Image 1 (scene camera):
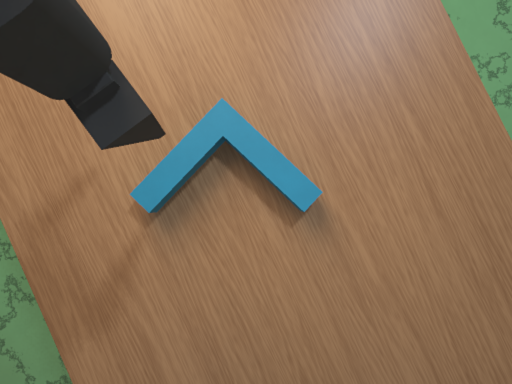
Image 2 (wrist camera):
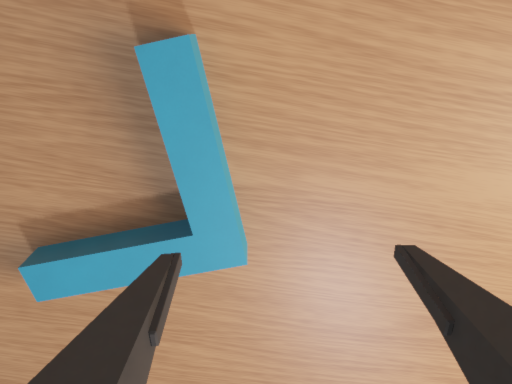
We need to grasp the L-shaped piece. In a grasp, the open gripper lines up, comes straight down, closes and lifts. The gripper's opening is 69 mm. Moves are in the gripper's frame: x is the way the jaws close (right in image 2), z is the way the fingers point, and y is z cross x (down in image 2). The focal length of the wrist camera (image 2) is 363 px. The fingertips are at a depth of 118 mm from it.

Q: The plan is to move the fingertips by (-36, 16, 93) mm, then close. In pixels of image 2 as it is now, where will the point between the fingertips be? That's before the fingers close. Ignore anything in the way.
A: (209, 189)

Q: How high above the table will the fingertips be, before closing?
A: 4 mm

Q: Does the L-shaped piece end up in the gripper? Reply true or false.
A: true

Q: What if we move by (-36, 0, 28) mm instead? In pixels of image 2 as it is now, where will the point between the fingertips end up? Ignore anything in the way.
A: (188, 217)

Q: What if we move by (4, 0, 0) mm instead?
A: (301, 253)
